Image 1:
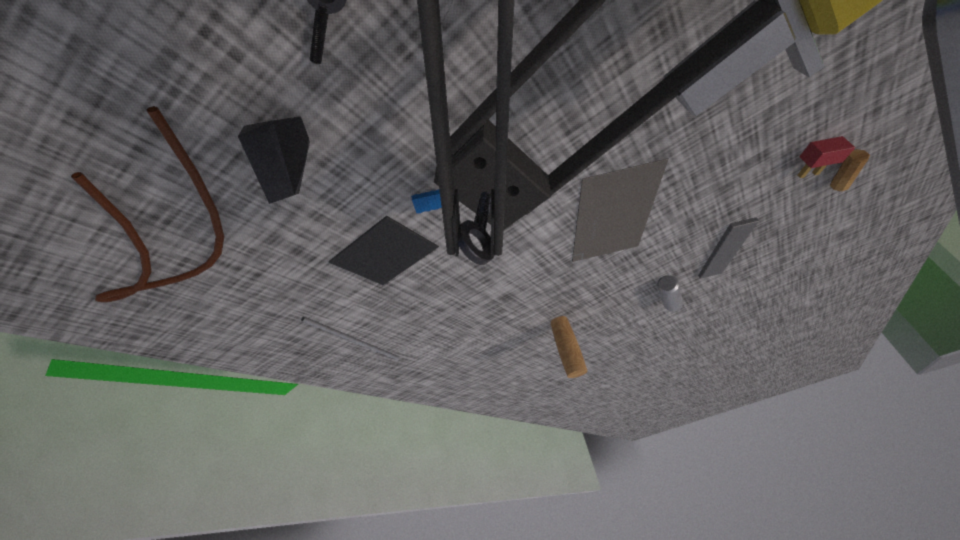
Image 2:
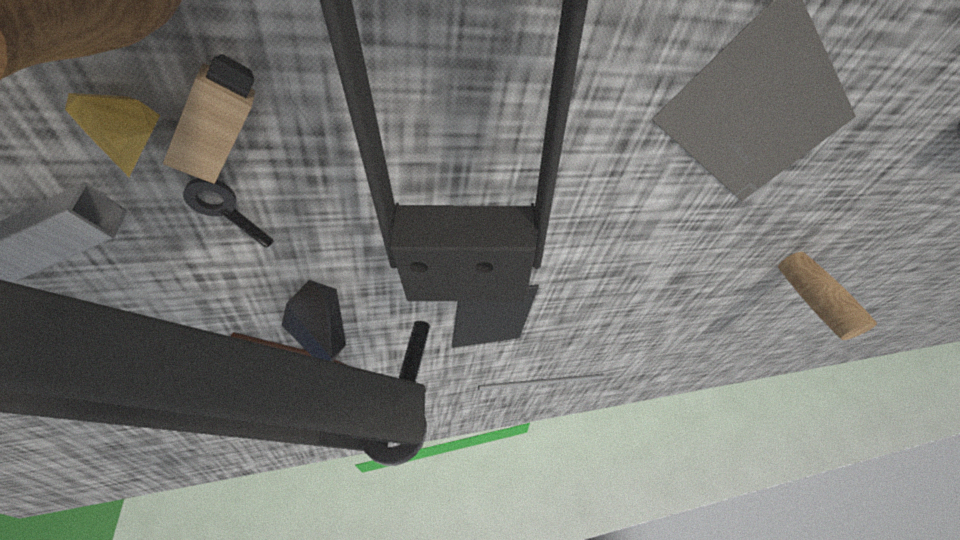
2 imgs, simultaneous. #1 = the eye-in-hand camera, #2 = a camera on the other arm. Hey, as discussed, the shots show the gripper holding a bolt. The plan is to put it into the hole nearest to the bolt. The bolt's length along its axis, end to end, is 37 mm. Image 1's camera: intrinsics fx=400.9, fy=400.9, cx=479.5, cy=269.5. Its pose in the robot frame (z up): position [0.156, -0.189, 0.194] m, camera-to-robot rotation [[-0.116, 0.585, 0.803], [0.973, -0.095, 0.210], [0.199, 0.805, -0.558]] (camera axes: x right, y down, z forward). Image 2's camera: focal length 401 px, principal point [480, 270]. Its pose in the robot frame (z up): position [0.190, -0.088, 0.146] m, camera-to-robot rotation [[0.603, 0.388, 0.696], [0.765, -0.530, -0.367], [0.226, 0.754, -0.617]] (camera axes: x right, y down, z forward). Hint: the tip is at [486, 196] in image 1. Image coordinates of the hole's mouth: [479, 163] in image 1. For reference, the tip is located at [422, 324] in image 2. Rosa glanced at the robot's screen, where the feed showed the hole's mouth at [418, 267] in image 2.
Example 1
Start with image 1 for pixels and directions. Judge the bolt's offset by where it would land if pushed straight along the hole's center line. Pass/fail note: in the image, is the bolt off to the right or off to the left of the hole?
Off to the right
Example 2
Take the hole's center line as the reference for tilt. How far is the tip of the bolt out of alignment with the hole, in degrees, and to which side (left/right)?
6 degrees, right
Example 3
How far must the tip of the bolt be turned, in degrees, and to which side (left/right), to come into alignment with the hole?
6 degrees, left
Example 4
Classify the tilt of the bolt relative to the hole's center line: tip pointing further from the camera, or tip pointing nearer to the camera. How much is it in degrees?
7° further
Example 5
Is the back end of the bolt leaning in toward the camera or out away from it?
toward
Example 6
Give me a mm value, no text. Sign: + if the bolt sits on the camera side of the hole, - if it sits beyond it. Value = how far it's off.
-1.2
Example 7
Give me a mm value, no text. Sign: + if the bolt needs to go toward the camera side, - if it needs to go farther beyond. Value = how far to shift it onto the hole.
1.2
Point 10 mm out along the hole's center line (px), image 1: [479, 177]
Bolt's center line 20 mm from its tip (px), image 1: [479, 226]
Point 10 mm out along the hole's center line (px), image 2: [415, 294]
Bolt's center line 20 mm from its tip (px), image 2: [403, 393]
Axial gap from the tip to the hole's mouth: 20.6 mm
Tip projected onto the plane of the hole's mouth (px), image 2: [427, 265]
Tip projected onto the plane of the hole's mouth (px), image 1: [487, 165]
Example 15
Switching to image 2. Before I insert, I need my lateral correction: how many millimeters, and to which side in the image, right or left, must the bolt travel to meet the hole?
2.9 mm, left
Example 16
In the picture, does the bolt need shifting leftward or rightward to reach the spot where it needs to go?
It needs shifting leftward.
